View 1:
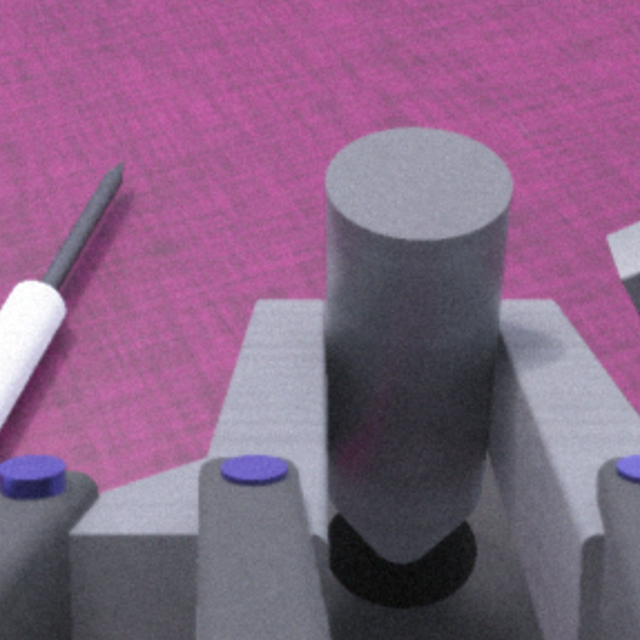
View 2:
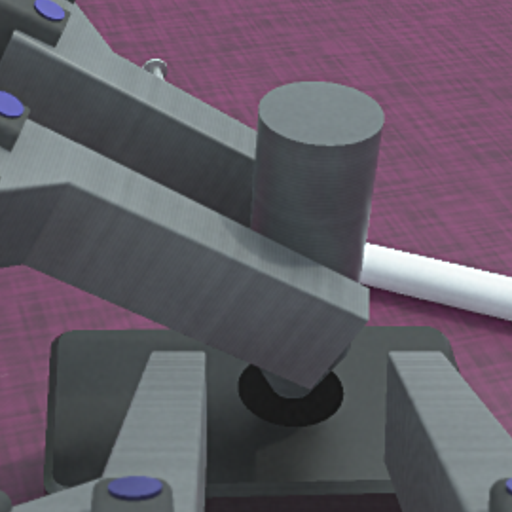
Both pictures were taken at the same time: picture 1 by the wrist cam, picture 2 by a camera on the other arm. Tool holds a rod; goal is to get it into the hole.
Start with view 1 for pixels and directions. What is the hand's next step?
It's lined up and straight, so guide it straight in.
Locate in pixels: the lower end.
(400, 539)
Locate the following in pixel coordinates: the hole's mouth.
(400, 546)
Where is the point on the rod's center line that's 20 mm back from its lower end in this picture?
(407, 412)
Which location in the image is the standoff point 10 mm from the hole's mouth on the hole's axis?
(403, 485)
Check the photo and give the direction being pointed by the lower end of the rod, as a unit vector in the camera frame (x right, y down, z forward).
[0.00, 0.78, 0.63]
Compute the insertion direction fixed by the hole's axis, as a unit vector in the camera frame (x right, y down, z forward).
[0.00, 0.78, 0.63]
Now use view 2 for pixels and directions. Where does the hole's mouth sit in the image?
(290, 389)
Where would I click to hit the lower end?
(291, 384)
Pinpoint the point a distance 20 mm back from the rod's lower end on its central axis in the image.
(302, 286)
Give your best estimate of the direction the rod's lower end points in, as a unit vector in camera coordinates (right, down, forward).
[-0.05, 0.77, 0.63]
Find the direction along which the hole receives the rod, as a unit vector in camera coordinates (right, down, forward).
[-0.05, 0.77, 0.63]
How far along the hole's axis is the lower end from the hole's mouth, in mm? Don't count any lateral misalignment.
1.0 mm
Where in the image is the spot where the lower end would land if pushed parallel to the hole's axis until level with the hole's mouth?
(290, 389)
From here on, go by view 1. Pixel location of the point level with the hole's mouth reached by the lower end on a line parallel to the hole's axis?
(400, 545)
